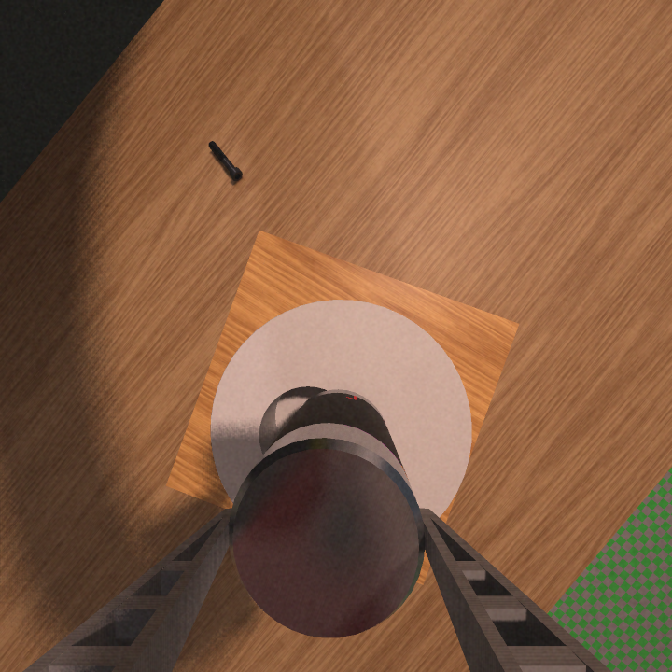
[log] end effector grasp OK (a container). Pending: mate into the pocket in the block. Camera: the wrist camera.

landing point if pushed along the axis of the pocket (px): (338, 435)
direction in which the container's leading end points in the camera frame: [0.06, 0.01, 1.00]
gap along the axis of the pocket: 3.6 mm
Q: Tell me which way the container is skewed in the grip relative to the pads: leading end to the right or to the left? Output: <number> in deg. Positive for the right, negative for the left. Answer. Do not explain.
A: +3.4
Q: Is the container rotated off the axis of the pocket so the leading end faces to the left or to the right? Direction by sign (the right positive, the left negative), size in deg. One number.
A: +2.2
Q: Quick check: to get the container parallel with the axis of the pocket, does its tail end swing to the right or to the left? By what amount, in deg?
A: 2.2° right
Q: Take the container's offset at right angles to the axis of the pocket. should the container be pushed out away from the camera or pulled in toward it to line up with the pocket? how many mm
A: pushed out away from the camera, 3.4 mm
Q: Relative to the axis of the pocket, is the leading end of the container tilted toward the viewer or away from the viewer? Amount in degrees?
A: 0.1° away
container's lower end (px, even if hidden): (338, 437)
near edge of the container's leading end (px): (346, 393)
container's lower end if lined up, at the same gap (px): (307, 438)
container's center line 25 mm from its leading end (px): (335, 458)
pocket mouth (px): (308, 435)
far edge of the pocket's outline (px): (298, 484)
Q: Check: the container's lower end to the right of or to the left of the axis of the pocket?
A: right
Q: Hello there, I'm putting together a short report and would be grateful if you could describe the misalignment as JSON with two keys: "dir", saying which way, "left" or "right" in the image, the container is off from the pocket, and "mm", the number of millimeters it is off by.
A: {"dir": "right", "mm": 15.9}
